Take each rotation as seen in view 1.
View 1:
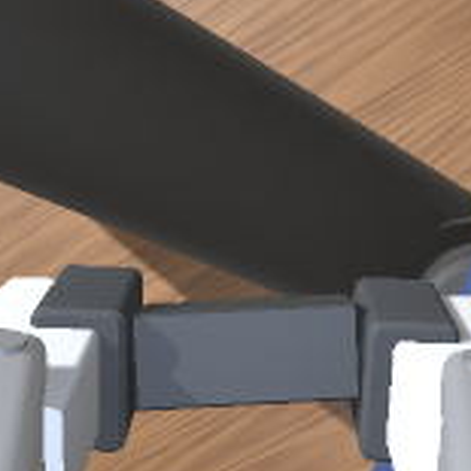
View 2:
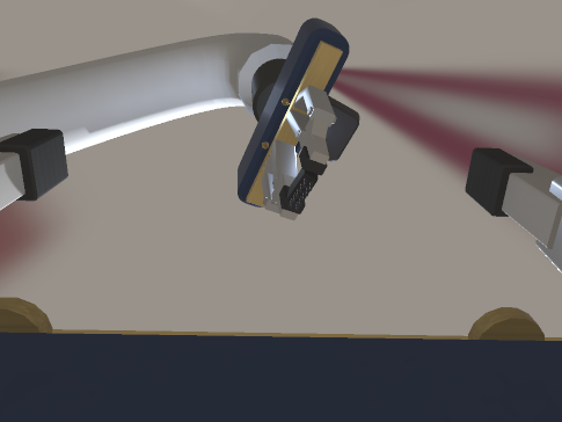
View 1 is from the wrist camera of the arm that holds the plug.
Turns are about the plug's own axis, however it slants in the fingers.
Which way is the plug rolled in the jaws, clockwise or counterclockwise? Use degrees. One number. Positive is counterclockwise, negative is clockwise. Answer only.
5

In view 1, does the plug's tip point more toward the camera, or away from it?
away
